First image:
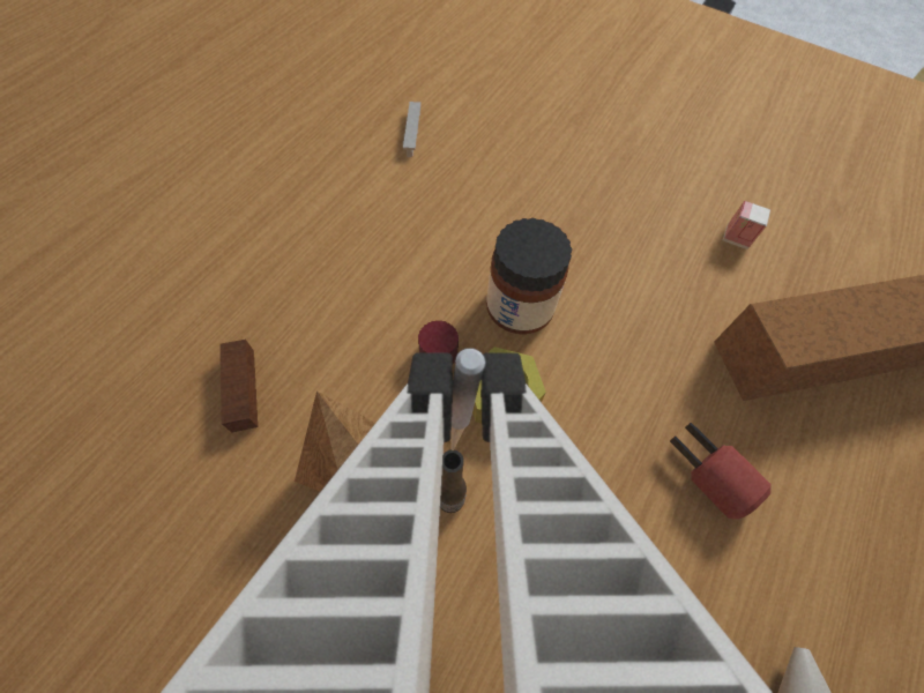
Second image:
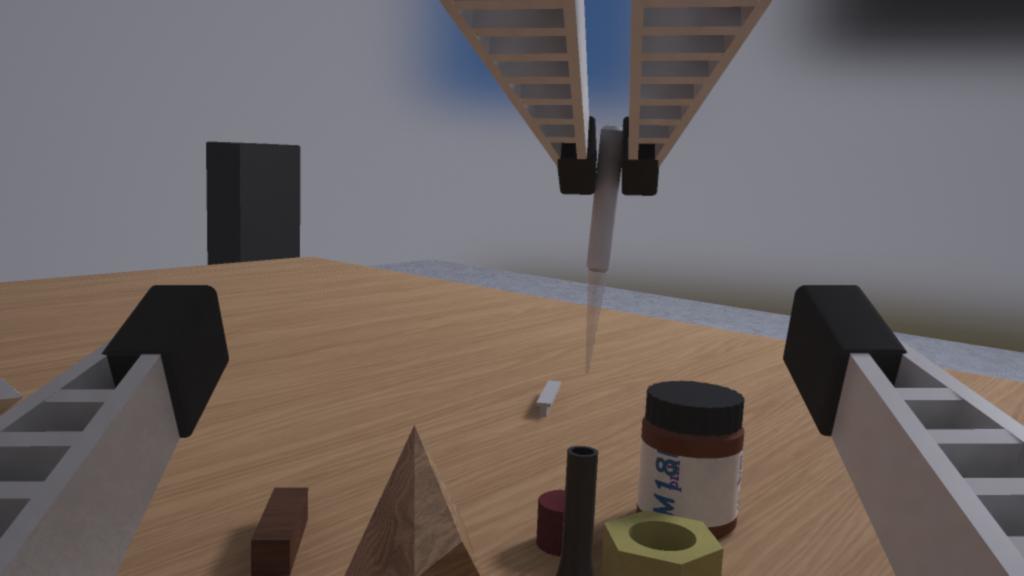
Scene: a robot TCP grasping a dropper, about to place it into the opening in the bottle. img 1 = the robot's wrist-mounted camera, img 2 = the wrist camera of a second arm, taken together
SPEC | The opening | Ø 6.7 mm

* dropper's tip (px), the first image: (452, 448)
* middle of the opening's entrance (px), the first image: (452, 460)
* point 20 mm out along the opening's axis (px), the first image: (452, 445)
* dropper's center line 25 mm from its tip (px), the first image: (457, 425)
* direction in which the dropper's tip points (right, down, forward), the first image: [-0.10, 0.46, 0.88]
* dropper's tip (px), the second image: (586, 373)
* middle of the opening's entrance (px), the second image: (582, 451)
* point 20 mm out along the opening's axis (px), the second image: (586, 385)
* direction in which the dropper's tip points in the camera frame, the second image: [-0.09, 0.98, 0.17]
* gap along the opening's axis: 24.5 mm
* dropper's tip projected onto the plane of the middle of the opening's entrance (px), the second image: (582, 454)
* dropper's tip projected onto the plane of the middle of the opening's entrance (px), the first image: (452, 467)
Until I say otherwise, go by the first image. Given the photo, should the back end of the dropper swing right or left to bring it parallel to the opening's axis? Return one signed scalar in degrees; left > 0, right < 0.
3
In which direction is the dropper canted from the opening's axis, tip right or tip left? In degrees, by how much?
3 degrees left
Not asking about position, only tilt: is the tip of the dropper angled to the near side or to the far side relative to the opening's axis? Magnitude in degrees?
0 degrees
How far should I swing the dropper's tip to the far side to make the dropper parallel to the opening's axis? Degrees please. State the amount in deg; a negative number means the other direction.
0
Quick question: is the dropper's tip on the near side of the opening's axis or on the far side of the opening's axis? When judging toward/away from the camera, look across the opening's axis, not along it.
near side
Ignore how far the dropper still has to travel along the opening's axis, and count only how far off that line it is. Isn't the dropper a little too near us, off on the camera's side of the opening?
Yes
